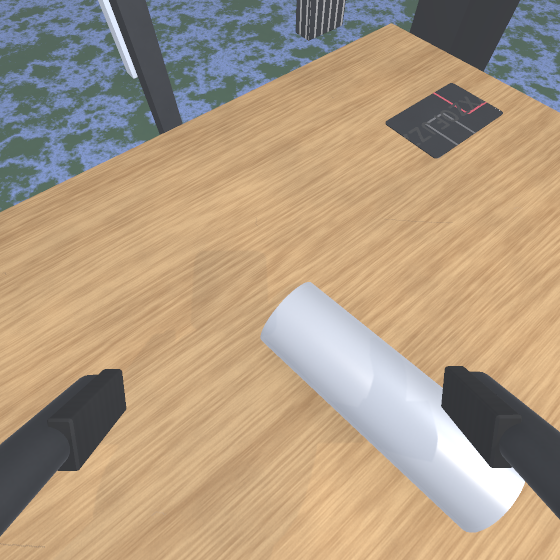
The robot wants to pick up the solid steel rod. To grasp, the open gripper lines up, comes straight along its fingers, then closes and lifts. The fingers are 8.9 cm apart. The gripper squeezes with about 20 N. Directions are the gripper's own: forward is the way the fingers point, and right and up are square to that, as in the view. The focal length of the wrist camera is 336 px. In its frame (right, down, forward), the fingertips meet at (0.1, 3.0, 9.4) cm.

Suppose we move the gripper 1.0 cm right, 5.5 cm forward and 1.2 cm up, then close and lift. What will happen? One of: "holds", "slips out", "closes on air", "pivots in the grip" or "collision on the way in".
closes on air

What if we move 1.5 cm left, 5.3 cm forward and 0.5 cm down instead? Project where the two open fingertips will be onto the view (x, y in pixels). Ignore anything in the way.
(146, 337) and (349, 335)

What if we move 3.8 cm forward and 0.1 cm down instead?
(169, 340) and (396, 338)

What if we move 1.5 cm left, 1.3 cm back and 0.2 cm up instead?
(37, 410) and (404, 408)
